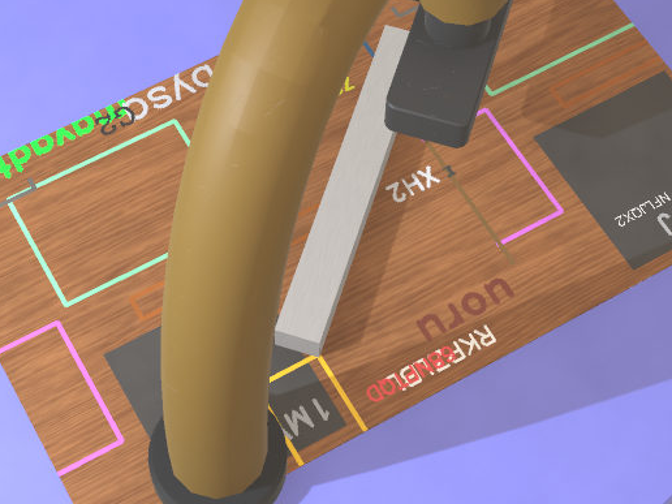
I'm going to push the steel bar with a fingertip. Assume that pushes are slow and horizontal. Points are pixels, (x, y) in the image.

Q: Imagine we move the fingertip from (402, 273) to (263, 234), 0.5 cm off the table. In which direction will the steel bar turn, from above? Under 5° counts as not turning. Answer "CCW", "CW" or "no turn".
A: CW
